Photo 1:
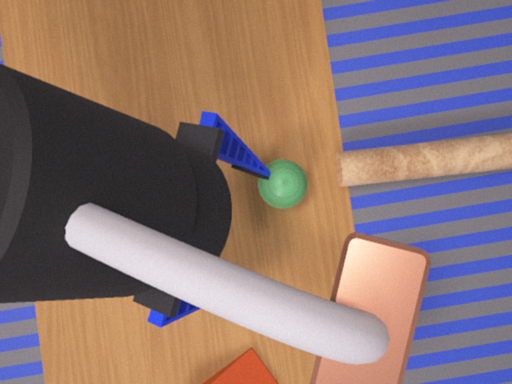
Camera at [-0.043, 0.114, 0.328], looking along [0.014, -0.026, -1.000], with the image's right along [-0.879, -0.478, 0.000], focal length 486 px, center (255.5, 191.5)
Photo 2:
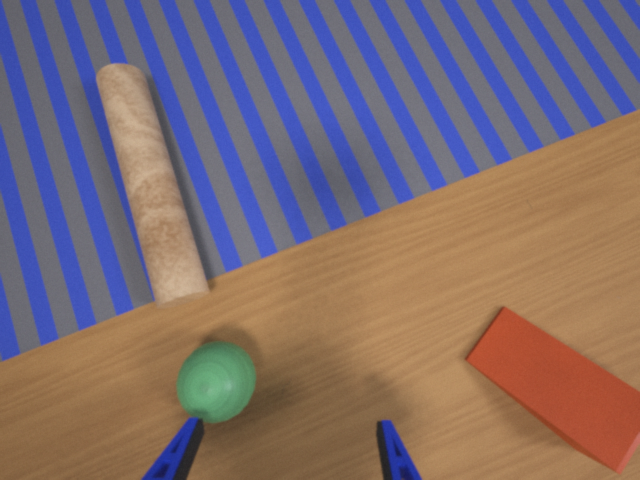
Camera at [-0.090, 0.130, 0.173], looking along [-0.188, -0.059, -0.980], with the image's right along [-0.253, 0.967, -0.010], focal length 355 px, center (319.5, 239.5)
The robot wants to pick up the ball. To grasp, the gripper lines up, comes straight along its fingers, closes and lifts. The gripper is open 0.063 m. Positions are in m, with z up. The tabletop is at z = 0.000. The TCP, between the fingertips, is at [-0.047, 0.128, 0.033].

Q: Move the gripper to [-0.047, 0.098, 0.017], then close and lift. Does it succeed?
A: Yes
